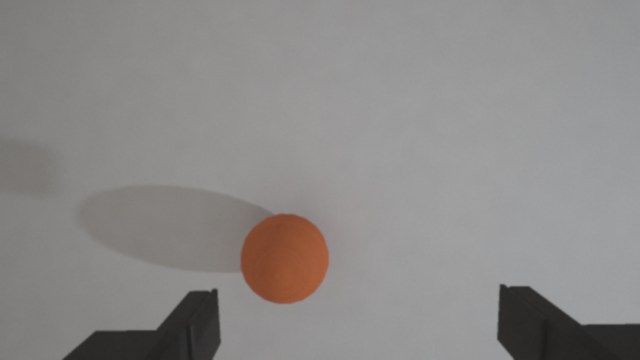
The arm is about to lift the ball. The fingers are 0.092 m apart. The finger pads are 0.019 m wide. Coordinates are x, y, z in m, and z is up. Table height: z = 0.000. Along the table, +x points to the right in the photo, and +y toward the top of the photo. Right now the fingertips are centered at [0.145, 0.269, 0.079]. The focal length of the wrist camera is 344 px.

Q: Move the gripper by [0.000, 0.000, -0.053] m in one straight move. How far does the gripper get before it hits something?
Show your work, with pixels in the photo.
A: Path of the gripper's tip: [357, 313] to [347, 257]
Height above the table: 0.079 m to 0.027 m
After 0.043 m, a finger hits the ball at [247, 274].
Answer: About 0.043 m
